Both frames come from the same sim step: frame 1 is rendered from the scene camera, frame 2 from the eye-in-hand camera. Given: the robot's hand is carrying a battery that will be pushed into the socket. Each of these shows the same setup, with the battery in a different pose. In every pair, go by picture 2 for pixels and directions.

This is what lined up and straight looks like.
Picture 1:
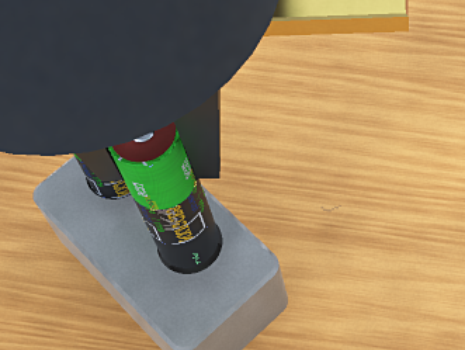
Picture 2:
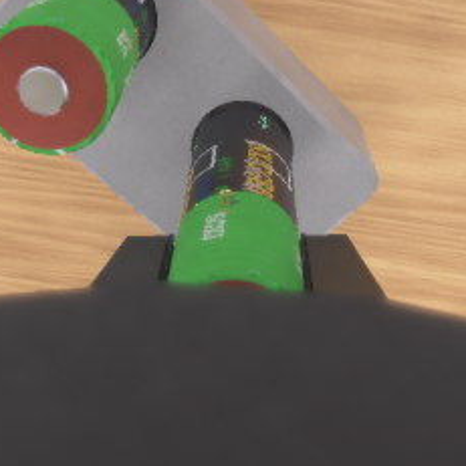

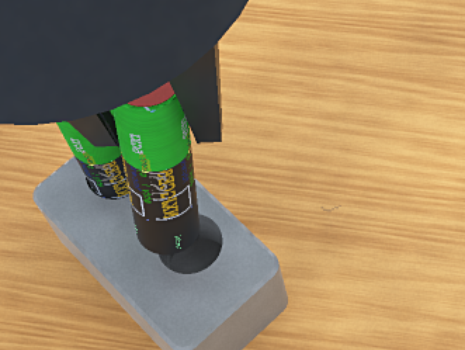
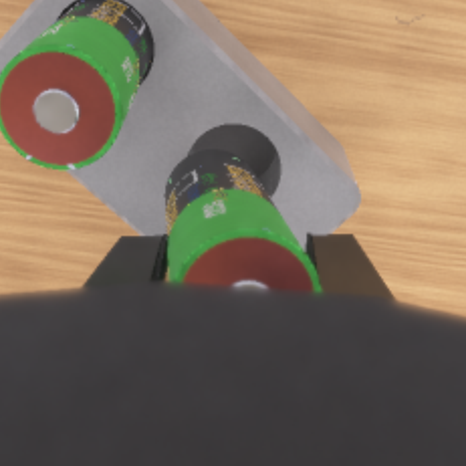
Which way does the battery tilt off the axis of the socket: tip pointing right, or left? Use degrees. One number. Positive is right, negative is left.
-5
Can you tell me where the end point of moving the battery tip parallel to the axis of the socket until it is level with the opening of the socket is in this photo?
(214, 174)
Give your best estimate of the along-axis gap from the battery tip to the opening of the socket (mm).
12.7 mm

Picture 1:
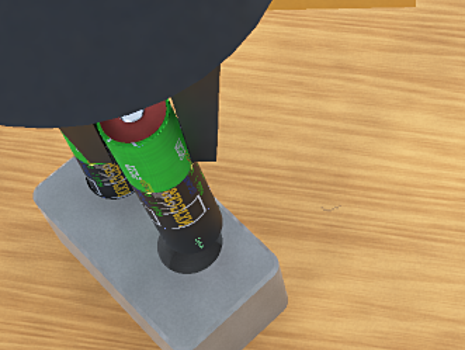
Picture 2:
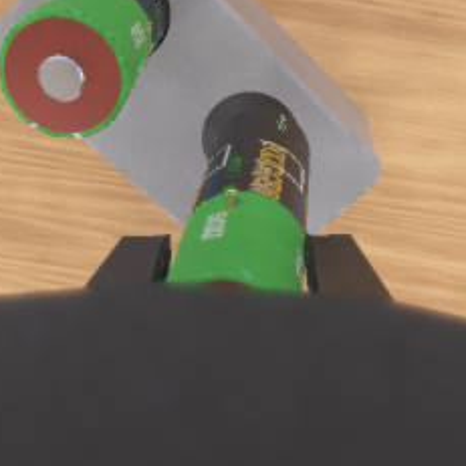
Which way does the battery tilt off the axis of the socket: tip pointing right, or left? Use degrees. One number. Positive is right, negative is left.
3
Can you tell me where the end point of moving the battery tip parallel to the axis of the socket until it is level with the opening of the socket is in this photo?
(262, 135)
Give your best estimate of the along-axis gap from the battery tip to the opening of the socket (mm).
10.8 mm

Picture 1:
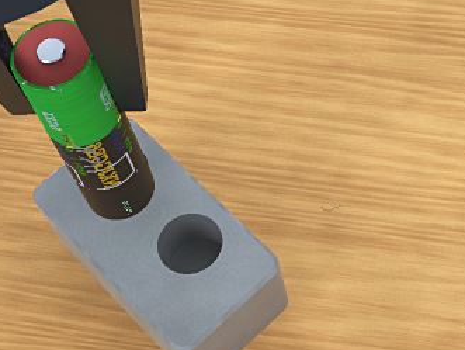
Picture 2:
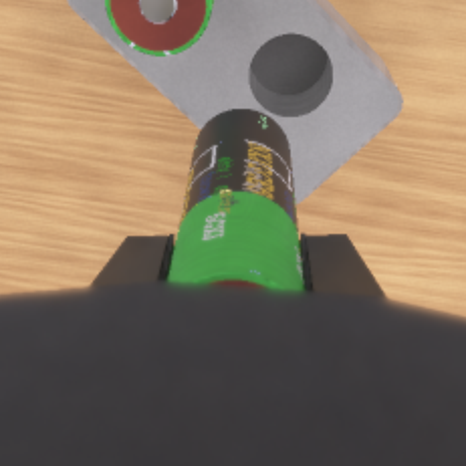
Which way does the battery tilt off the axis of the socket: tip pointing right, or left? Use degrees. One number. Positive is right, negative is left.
0
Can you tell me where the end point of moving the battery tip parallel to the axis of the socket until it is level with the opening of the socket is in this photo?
(245, 90)
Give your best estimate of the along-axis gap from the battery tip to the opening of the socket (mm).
43.4 mm

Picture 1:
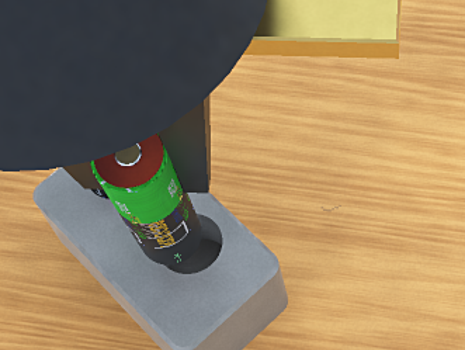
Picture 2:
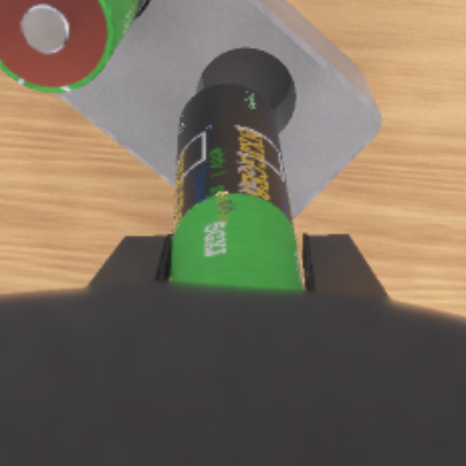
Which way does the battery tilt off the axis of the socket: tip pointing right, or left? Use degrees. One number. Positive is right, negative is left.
-4
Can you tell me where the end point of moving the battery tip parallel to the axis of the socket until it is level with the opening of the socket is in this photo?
(229, 110)
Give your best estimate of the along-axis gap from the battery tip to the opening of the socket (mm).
11.5 mm

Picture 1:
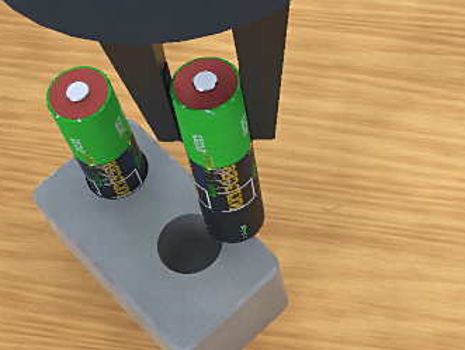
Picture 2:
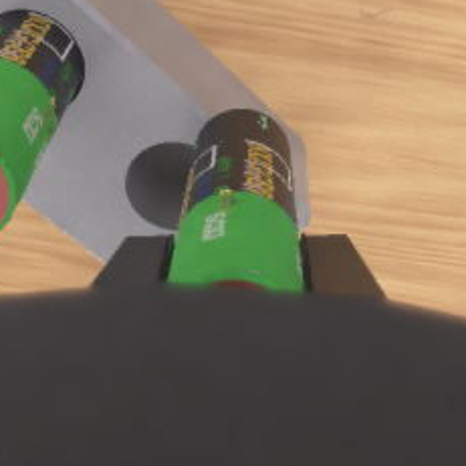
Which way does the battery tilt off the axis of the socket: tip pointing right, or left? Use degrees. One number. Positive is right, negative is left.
0
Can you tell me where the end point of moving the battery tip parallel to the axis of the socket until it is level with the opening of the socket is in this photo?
(242, 152)
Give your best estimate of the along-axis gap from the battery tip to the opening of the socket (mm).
1.1 mm
